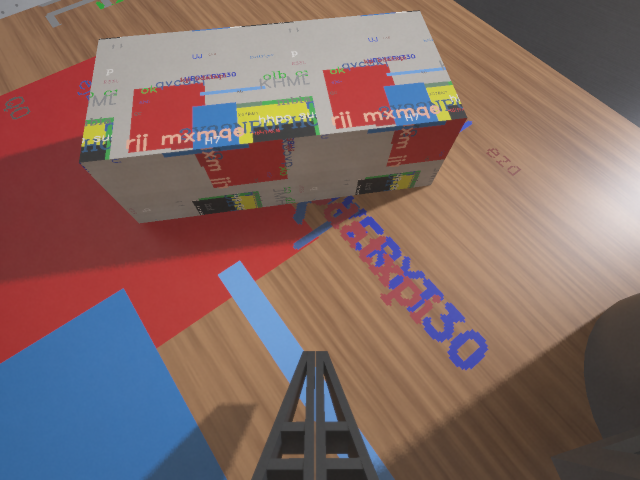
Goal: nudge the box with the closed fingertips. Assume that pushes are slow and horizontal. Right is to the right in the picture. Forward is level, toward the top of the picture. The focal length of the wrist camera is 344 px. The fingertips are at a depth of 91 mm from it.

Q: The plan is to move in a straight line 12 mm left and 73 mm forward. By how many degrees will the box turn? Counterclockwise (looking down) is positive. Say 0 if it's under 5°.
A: 0

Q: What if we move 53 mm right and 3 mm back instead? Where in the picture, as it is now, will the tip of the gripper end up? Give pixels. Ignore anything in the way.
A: (515, 369)

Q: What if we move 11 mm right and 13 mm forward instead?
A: (355, 308)

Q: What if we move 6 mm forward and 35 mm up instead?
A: (315, 297)

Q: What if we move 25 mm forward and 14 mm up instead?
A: (315, 247)

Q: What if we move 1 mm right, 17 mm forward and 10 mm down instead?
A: (320, 303)
